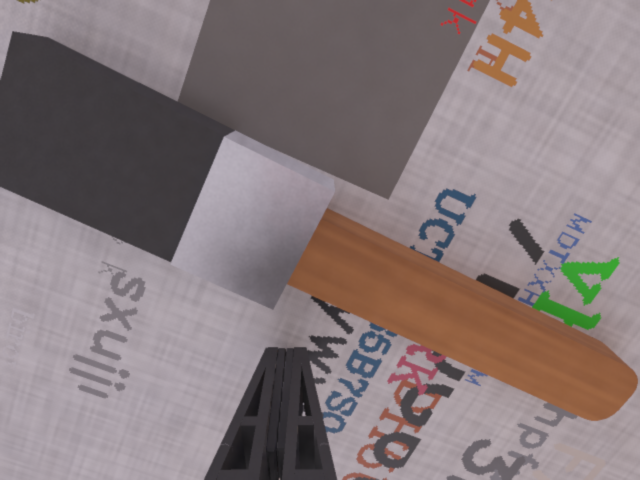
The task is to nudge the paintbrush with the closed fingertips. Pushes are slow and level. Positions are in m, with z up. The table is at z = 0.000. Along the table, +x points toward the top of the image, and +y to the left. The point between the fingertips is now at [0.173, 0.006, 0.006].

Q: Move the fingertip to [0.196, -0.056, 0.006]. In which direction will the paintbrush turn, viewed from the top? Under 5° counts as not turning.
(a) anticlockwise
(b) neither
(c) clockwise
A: a

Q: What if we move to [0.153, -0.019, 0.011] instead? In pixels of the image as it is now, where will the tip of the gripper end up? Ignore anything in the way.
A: [376, 435]
